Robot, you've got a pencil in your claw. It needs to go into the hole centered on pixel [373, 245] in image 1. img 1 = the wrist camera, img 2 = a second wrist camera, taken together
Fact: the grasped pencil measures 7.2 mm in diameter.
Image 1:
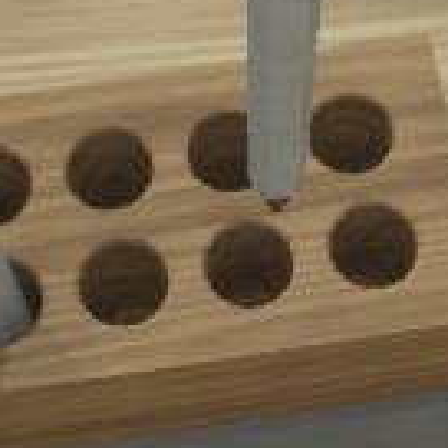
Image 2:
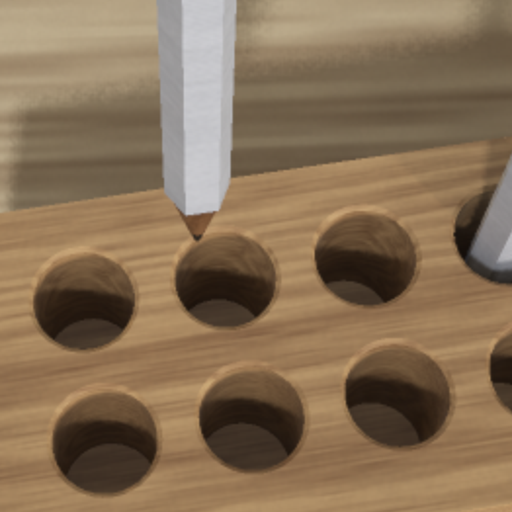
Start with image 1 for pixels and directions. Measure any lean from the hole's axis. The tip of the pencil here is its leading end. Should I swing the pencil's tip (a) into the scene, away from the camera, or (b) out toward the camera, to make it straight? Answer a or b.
b
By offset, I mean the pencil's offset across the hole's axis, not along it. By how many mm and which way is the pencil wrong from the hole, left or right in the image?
13.6 mm left
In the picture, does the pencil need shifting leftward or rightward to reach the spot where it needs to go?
It needs shifting rightward.
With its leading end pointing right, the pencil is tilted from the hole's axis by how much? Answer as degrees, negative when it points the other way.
-1
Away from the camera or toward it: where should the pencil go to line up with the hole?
Away from it
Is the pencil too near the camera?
Yes
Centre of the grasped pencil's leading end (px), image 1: (275, 212)
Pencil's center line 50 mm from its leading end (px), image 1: (282, 35)
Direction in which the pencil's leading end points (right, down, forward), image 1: [0.01, 0.40, 0.92]
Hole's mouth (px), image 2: (83, 298)
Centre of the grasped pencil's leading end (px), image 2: (197, 238)
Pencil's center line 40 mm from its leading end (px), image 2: (196, 58)
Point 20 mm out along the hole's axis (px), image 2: (75, 239)
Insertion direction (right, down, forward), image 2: [0.03, 0.45, 0.89]
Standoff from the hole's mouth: 15.4 mm
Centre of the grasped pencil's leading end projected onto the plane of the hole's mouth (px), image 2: (195, 284)
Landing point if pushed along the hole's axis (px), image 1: (275, 257)
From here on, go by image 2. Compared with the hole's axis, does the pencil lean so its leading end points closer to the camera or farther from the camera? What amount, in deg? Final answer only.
Closer, 4°
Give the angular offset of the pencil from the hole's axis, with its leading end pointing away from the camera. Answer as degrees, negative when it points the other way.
-4
